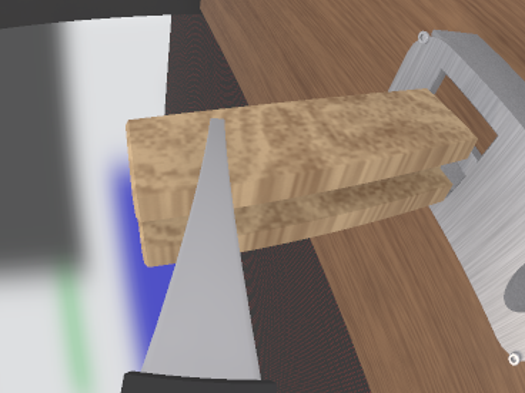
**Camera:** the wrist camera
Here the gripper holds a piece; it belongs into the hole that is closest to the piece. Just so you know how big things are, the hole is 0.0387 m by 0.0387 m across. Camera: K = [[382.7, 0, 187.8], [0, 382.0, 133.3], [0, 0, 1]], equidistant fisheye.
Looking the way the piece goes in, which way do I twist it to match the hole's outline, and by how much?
Clockwise, 8°

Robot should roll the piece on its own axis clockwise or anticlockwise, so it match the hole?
clockwise

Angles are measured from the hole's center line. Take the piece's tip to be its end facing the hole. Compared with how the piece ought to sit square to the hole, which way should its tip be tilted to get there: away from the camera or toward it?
Away from the camera

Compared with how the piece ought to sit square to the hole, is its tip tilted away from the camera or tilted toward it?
Toward it

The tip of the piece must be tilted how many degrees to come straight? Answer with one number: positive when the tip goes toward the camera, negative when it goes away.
-5°

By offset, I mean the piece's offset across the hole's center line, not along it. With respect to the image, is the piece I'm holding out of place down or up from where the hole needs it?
down

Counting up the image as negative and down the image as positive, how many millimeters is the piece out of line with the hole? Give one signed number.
+4 mm
